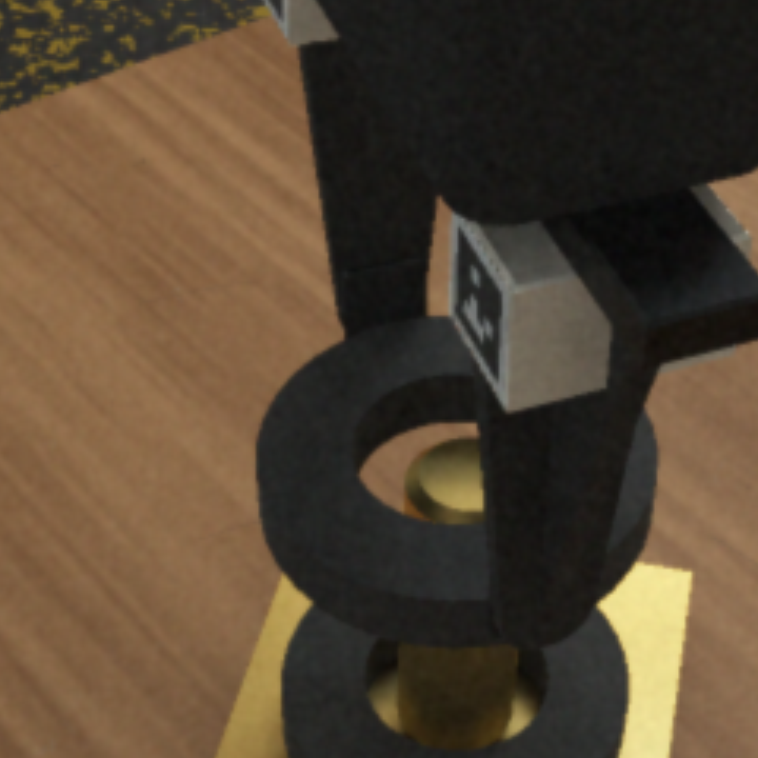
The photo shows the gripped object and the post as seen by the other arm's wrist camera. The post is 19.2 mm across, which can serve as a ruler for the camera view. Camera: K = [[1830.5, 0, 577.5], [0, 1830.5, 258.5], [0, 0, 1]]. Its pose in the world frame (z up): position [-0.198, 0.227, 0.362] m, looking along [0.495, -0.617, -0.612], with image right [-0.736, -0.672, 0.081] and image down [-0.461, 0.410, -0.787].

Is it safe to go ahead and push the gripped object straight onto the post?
No. Shift the gripped object 6 mm away from the camera. Then push it straight on.
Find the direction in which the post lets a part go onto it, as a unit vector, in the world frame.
[0.00, 0.00, -1.00]
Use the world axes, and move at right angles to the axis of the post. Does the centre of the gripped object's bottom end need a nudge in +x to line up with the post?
yes
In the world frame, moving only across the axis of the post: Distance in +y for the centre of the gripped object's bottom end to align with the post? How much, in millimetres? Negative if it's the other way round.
-5
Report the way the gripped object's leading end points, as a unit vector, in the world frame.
[-0.01, -0.03, -1.00]
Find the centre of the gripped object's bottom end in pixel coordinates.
(457, 494)
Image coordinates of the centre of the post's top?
(469, 473)
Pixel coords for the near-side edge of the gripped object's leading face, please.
(447, 649)
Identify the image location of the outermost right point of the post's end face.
(521, 475)
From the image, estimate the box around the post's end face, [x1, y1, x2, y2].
[418, 437, 521, 510]
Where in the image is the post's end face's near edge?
(467, 510)
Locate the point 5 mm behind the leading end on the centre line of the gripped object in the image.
(458, 470)
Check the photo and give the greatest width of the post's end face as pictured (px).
103 px
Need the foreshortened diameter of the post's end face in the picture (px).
72 px
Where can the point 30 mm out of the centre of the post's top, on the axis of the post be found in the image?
(479, 316)
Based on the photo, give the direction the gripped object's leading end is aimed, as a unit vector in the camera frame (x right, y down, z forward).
[-0.06, 0.78, 0.62]
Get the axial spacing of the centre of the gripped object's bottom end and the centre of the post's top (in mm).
1 mm
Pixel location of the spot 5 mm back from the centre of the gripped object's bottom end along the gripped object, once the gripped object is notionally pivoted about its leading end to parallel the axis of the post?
(458, 469)
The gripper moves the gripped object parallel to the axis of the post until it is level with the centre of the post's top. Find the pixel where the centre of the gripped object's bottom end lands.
(457, 499)
